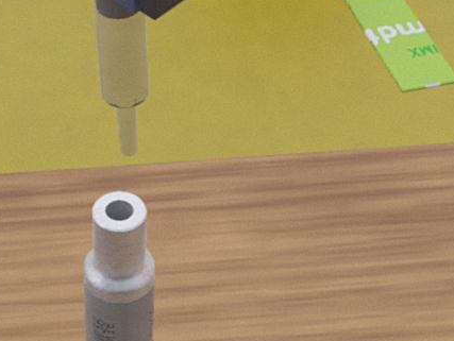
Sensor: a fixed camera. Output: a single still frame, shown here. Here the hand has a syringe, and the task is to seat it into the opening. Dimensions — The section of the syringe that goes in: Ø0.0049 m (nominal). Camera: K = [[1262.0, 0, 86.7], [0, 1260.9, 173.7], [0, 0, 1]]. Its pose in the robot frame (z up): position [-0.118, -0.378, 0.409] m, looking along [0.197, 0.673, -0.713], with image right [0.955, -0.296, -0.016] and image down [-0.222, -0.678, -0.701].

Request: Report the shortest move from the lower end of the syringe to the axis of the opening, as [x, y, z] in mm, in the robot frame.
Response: [-1.3, 3.3, 0.0]

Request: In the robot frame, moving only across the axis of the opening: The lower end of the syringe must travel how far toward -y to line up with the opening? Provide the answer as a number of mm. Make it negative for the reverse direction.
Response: -3.3

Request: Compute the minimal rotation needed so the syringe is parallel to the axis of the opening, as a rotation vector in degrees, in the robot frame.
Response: [-2, 4, 0]

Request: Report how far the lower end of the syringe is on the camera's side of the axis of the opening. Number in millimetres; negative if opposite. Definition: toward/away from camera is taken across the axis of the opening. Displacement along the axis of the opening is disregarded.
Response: 2.7

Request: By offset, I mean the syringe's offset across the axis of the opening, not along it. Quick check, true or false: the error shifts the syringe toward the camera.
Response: True

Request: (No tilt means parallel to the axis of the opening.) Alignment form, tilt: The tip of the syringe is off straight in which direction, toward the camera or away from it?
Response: The tip is off straight by 3° away from the camera.

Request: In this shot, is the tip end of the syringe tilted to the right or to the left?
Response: It's tilted to the right.

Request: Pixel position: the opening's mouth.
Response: [119, 210]

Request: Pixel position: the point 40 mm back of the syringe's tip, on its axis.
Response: [120, 25]

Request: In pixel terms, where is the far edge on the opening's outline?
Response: [119, 199]

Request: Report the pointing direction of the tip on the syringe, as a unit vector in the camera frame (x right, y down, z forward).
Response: [0.07, 0.67, 0.74]

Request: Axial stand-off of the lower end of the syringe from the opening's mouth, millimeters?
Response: 24.2 mm

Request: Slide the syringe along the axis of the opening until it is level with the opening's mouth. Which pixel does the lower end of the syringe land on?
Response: [128, 218]
